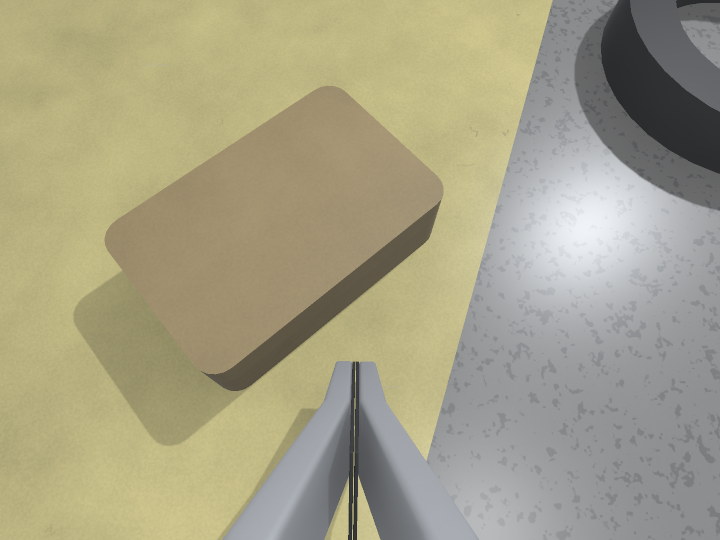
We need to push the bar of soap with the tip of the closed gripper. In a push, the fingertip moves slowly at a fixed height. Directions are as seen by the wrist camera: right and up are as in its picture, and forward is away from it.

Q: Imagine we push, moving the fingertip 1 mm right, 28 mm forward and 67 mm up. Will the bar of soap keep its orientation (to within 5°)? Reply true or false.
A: false
